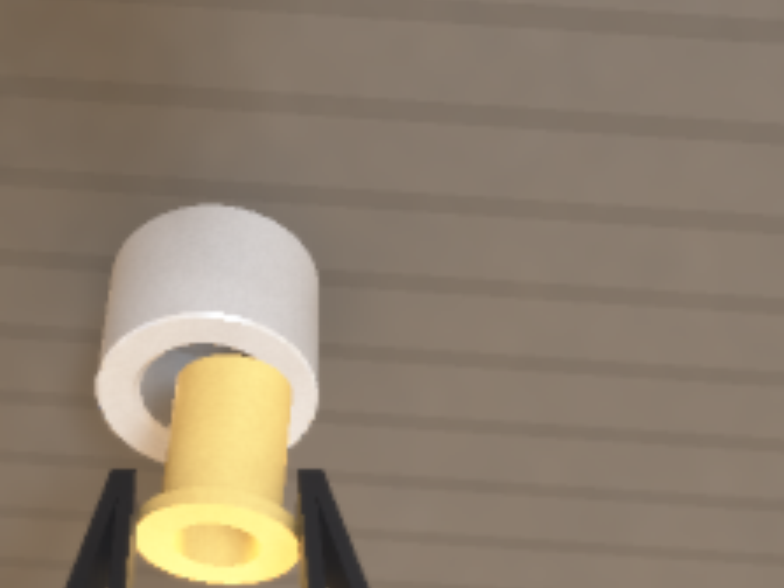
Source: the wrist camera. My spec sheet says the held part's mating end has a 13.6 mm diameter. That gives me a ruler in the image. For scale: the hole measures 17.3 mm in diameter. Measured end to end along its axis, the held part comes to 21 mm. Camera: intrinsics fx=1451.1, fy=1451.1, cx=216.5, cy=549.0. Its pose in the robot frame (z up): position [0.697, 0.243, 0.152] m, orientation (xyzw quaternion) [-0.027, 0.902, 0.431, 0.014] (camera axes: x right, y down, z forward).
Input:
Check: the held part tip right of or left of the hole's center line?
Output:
right

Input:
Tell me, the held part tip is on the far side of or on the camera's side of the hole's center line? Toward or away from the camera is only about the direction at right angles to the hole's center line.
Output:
camera's side

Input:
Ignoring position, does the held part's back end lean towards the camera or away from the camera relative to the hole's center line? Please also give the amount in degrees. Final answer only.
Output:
11 deg away

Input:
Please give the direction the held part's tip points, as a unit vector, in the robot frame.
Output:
[-0.04, -0.19, -0.98]

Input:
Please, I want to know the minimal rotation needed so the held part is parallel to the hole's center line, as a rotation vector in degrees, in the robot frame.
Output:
[11, -3, 0]

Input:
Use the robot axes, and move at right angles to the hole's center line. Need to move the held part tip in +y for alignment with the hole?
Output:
yes

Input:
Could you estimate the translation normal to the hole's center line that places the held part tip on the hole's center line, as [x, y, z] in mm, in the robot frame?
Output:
[3.4, 12.4, 0.0]

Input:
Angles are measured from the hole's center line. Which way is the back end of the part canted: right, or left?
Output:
It's canted left.
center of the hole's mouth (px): (206, 398)
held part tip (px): (234, 389)
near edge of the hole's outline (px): (209, 349)
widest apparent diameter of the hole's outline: 134 px
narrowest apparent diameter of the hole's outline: 95 px
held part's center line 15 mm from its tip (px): (221, 500)
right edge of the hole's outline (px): (274, 403)
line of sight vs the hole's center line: 45 deg
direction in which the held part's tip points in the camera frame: [0.10, -0.88, 0.47]
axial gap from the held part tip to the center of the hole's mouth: 10.5 mm
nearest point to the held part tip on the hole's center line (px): (202, 459)
